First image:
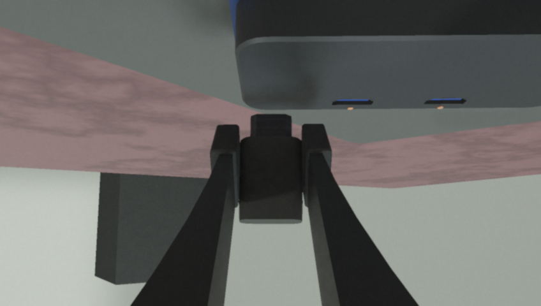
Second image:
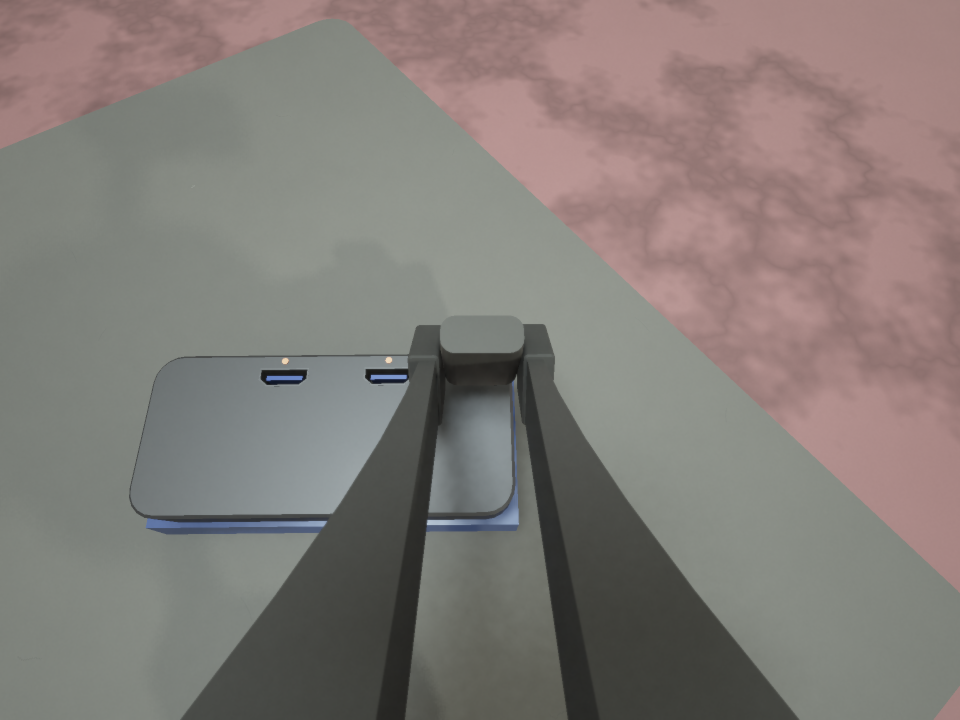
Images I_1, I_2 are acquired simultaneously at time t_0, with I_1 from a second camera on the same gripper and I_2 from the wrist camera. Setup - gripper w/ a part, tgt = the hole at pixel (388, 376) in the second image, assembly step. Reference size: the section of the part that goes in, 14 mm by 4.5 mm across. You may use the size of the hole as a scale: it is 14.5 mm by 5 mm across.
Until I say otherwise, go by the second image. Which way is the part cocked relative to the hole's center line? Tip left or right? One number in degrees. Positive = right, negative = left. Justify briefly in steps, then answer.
Tip at [480, 378]
30 mm back along its center line: [481, 343]
If it were straight, that would be at [480, 339]
The difference has a component of 0.5 px right
At about 4.02 px/mm, that's 0.5 / 4.02 = 0.1 mm
Its back end leans asin(0.1 / 30) = 0° that way
Answer: 0
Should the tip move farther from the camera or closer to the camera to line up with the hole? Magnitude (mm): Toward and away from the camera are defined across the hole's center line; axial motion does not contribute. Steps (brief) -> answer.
The second image: tip at [480, 378], hole at [388, 376]
The first image: tip at [271, 116], hole at [352, 102]
Let g be the gap along the axis, d the offset away from the second image's camera, and s the offset to the right in the second image
s ≈ 27.1 mm
In the second image it looks -12.9 mm out along the axis: 0.37 g + 0.91 d - 0.21 s = -12.9
In the first image it looks 2.4 mm out along the axis: 0.93 g + 0.37 d + 0.02 s = 2.4
Solving: g = 6.1 mm, d = -10.4 mm
Answer: Farther, 10.4 mm
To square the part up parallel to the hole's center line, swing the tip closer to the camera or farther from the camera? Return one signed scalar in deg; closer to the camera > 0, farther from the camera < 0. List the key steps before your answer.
If it were straight, the part would be seen about 19° from end-on
It's seen about 17° from end-on
Its back end leans 19 - 17 = 2° closer to the camera, so its tip points farther from the camera
Answer: 2
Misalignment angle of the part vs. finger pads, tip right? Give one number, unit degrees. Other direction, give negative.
-1
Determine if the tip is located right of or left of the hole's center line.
Right
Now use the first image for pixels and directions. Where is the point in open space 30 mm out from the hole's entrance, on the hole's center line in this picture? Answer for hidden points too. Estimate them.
[358, 185]
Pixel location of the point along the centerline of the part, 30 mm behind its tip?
[270, 202]
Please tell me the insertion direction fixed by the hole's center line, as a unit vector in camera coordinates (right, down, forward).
[-0.01, -0.96, 0.27]
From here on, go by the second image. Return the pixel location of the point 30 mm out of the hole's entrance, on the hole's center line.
[369, 338]
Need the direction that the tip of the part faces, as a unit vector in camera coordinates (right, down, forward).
[-0.01, 0.32, 0.95]
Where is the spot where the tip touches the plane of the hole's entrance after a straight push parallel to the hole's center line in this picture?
[480, 384]
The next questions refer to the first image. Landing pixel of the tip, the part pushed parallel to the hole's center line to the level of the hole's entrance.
[270, 99]
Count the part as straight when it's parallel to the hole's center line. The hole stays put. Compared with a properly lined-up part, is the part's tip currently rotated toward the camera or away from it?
The tip is rotated 2° away from the camera.
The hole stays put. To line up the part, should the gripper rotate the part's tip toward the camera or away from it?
Rotate the tip 2° toward the camera.
